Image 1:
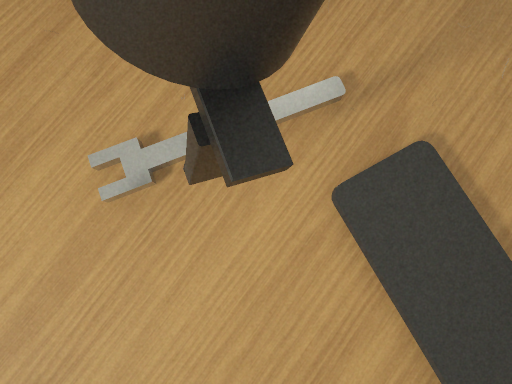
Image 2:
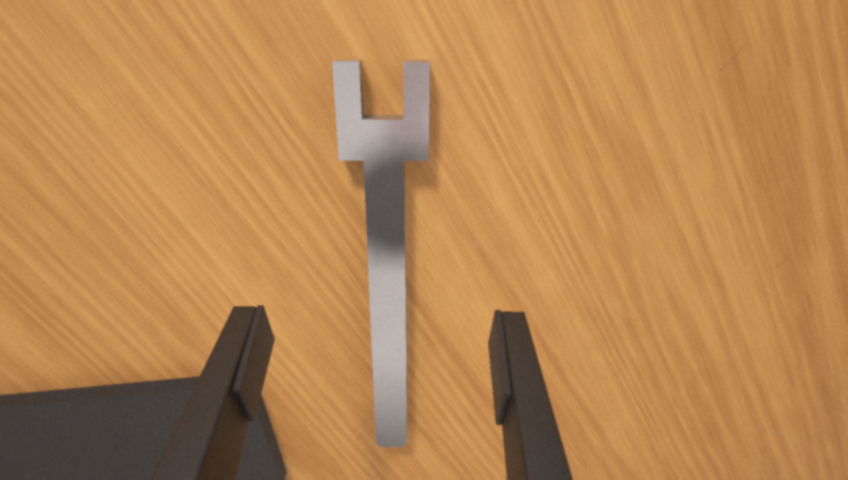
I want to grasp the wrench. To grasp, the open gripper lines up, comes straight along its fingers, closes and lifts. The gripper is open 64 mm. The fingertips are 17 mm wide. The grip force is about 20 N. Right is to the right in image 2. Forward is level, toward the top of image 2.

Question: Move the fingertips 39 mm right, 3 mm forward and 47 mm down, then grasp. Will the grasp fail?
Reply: Yes
